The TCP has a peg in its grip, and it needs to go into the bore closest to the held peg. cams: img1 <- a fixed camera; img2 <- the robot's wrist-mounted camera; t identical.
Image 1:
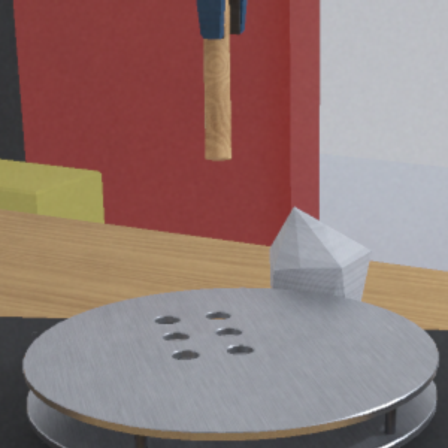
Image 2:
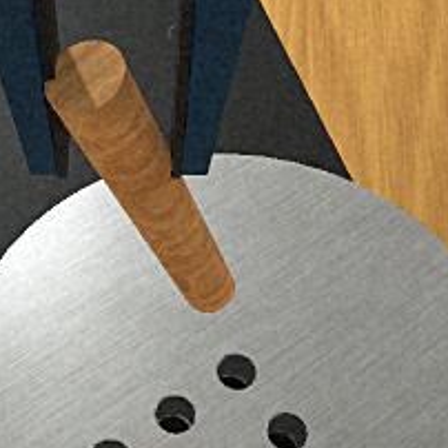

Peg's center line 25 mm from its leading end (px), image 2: [183, 243]
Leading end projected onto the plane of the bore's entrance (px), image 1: [222, 334]
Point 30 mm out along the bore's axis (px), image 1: [227, 273]
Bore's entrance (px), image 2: [175, 413]
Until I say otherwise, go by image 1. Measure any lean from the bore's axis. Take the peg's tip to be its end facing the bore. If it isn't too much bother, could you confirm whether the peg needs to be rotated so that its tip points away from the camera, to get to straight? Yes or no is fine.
Yes
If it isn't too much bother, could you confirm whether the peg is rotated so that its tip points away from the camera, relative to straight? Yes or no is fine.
No
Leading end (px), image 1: [218, 158]
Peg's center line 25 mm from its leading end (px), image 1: [217, 104]
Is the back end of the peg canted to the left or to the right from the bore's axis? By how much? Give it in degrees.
0°
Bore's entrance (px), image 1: [228, 331]
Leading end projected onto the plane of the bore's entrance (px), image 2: [187, 417]
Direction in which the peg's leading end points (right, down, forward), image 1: [0.01, 1.00, 0.04]
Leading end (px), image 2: [209, 288]
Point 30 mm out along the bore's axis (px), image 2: [180, 377]
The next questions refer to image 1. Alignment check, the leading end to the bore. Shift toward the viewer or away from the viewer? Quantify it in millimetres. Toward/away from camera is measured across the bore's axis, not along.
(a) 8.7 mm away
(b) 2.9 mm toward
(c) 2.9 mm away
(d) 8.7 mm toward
c
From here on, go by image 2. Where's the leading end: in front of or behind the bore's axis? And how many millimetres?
0.8 mm in front
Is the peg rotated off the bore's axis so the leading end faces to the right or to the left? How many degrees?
16° right
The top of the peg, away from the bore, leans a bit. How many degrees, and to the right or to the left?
16° to the left
